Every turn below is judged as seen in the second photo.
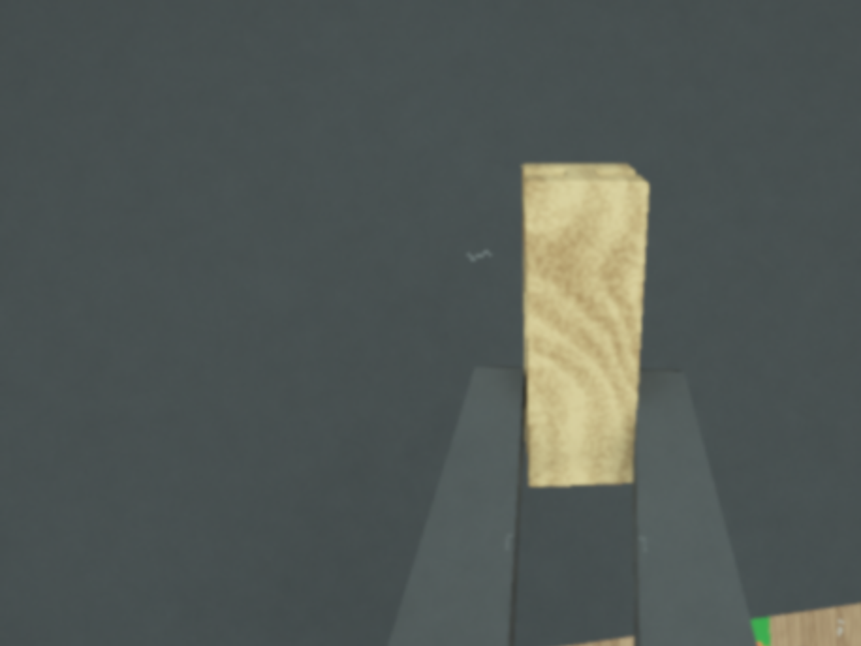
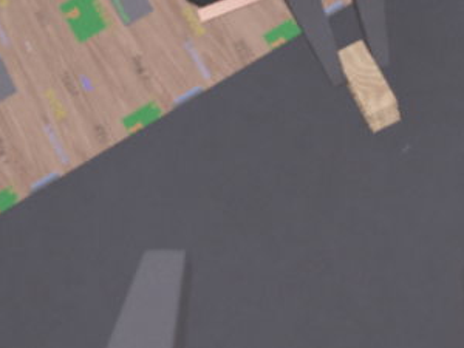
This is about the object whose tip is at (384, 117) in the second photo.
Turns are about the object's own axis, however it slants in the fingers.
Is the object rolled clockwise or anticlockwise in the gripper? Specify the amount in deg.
Anticlockwise, 6.1°

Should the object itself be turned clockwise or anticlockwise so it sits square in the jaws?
Clockwise
